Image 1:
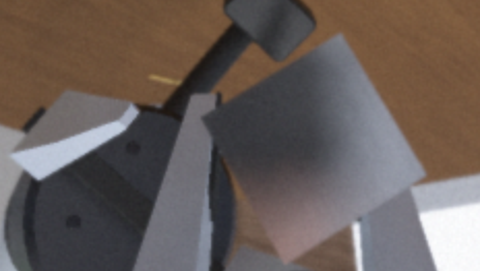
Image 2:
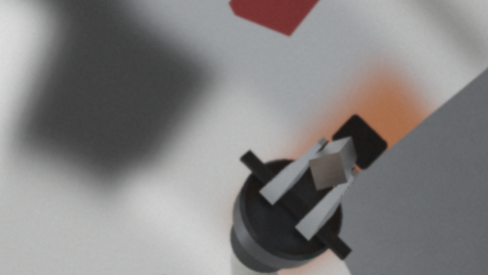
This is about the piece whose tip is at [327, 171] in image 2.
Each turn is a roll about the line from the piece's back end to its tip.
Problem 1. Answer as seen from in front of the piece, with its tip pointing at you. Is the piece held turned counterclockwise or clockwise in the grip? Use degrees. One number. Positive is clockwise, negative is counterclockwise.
+30.9
